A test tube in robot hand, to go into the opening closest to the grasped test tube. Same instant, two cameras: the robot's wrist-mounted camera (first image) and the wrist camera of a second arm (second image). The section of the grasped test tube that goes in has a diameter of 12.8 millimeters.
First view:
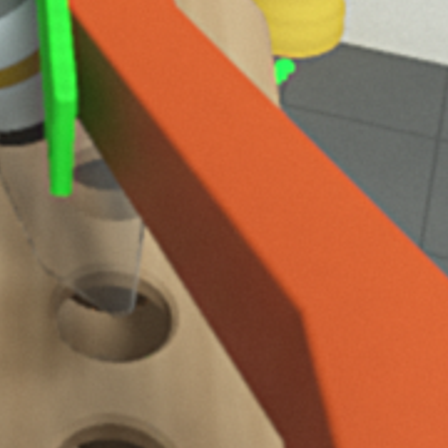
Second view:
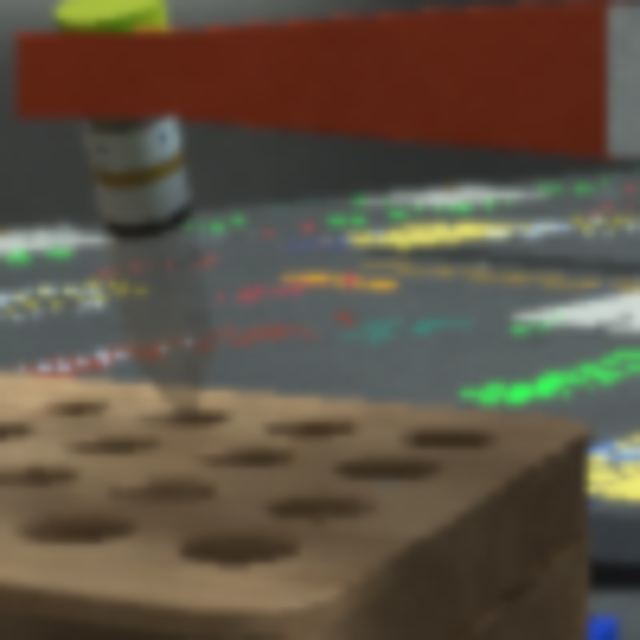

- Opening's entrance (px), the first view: (113, 311)
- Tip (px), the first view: (120, 306)
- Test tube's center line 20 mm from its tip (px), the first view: (65, 182)
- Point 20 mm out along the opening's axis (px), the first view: (122, 180)
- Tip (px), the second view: (186, 411)
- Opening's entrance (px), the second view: (184, 416)
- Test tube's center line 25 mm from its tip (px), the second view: (156, 262)
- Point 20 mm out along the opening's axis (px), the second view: (181, 285)
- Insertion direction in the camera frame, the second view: [-0.01, 0.99, 0.11]
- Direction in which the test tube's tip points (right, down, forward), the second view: [0.07, 0.90, 0.43]
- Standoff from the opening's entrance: 0.7 mm
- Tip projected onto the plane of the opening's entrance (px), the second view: (186, 416)
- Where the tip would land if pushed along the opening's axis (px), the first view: (120, 310)

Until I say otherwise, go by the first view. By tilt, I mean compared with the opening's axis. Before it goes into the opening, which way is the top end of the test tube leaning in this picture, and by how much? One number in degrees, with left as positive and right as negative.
20°

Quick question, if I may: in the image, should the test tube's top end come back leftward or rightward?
It should come back 20° rightward.

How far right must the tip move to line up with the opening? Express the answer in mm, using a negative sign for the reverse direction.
-0.8

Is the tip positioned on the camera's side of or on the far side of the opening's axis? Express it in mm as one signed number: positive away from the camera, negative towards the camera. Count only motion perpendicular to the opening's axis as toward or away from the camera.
0.1
